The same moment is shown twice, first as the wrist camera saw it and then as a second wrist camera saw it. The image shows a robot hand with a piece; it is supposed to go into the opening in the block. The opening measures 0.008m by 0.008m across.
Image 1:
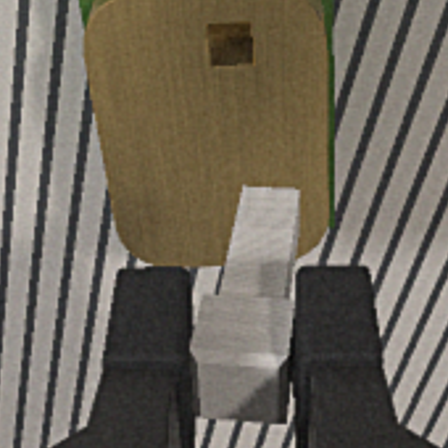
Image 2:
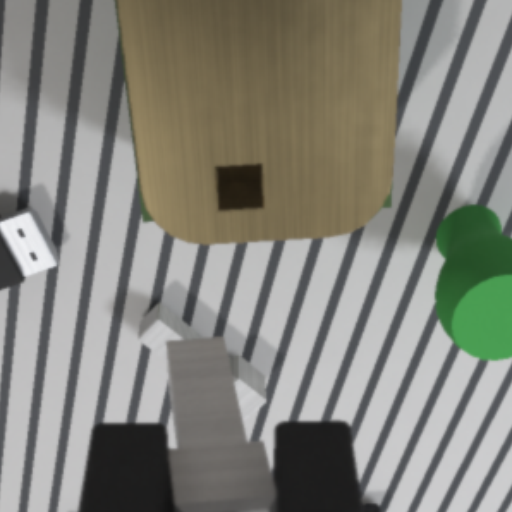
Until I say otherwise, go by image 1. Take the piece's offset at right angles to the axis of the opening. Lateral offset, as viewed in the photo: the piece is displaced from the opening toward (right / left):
Right
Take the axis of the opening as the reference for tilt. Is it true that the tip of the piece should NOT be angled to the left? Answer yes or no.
no
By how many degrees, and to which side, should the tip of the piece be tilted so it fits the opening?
6.9° to the left
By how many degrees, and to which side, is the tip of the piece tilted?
6.9° to the right
